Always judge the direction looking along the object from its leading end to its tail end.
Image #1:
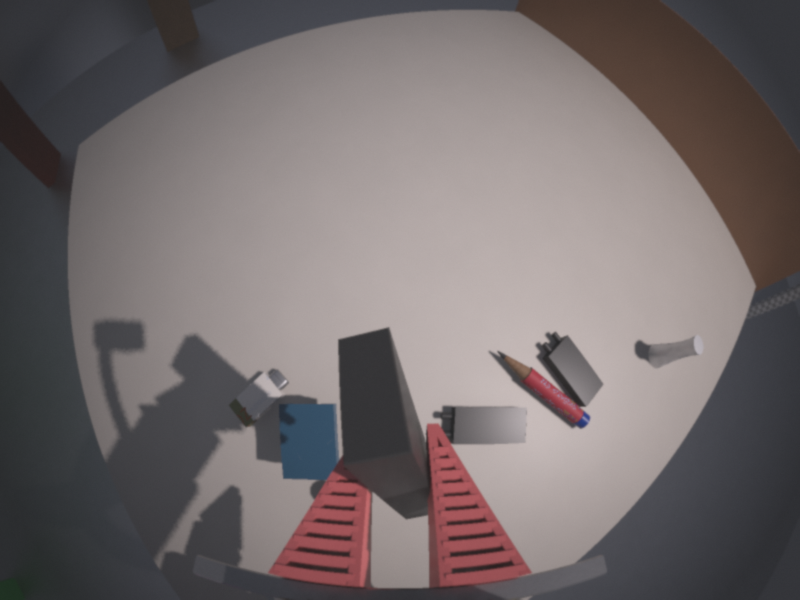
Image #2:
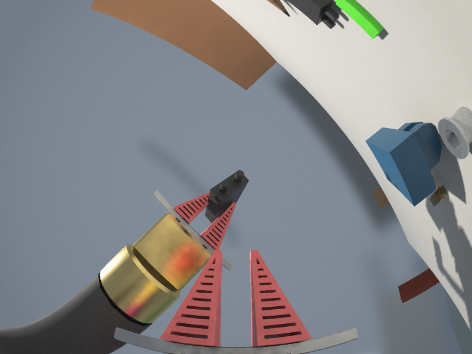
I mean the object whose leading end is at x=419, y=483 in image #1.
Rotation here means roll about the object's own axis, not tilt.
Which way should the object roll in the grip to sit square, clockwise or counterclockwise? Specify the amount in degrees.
counterclockwise, 8.8 degrees

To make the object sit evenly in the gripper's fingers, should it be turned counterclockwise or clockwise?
counterclockwise
